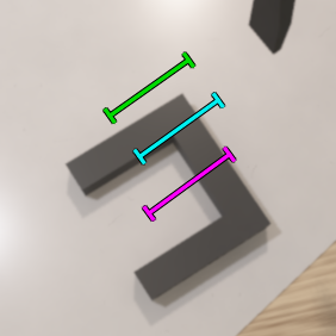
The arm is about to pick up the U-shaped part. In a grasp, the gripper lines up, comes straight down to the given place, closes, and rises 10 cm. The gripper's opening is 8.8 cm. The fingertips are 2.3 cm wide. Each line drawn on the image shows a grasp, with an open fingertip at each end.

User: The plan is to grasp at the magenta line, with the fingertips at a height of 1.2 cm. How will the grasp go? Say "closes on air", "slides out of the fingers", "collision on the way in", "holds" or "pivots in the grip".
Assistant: holds
